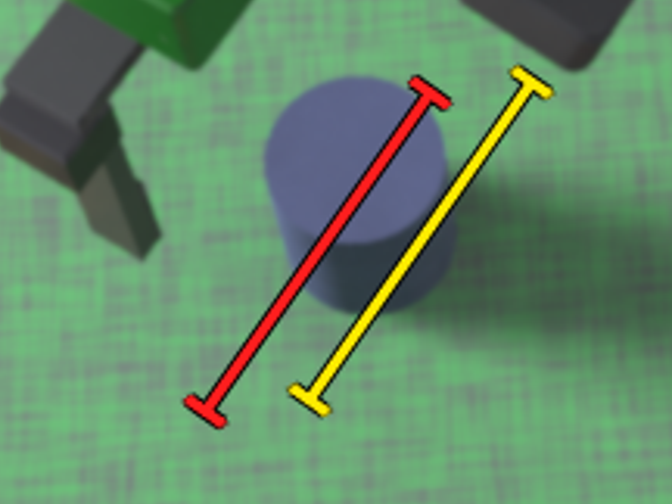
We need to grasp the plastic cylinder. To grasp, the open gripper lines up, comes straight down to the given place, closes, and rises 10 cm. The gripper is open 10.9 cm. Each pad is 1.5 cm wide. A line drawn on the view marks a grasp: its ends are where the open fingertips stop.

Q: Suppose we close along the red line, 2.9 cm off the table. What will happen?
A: It's held firmly, and lifts cleanly.
